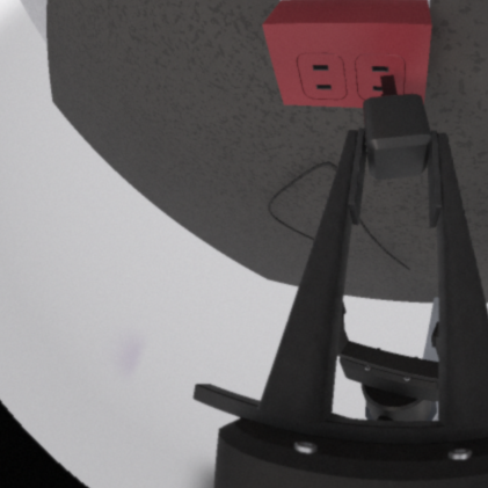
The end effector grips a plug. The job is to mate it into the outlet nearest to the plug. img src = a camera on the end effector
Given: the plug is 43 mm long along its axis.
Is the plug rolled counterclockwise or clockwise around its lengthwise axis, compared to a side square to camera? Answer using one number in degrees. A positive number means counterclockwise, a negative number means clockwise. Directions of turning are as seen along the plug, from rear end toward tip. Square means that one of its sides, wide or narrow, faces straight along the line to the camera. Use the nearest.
-7

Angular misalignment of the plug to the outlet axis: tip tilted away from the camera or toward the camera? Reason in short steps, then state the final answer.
If it were straight, the plug would be seen about 40° from end-on
It's seen about 46° from end-on
Its rear end leans 46 - 40 = 6° away from the camera, so its tip points toward the camera
So: Toward
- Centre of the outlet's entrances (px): (380, 79)
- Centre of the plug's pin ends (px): (386, 85)
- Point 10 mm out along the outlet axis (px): (379, 92)
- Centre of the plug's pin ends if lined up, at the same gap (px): (379, 87)
